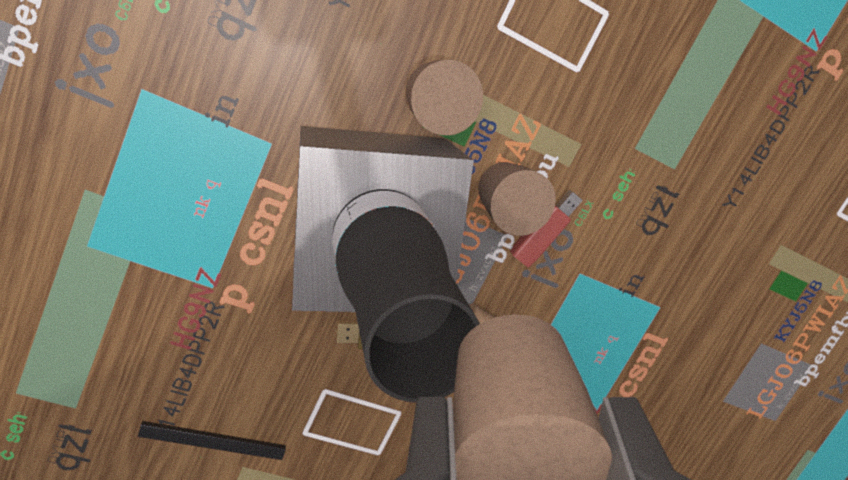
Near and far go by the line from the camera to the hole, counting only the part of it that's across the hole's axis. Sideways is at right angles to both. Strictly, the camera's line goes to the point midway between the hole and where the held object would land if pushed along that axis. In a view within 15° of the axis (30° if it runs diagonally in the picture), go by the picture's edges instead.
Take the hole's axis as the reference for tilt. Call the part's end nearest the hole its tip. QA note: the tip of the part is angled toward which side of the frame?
Right

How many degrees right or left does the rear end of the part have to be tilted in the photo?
15° right.

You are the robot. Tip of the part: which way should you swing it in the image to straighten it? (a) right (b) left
b

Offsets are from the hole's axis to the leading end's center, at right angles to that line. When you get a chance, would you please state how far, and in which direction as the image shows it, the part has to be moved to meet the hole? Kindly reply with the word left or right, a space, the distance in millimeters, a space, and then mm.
left 20.3 mm

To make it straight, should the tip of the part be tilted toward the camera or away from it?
The tip should be tilted 8° away from the camera.

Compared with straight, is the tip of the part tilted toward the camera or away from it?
The tip is tilted 8° toward the camera.

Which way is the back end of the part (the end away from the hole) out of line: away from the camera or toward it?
Away from the camera
